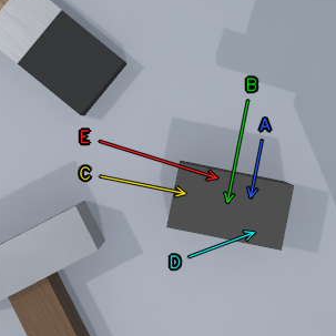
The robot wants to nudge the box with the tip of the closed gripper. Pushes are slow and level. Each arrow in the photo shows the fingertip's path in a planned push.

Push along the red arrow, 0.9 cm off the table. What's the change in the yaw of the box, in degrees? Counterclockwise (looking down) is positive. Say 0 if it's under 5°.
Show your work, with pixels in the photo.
The push goes from [99, 141] to [216, 177].
In the photo, it goes mostly right.
The center of mass is at [228, 203].
The push's line passes above the center of mass.
Pushing right, above the center of mass, turns it clockwise.
Answer: -17
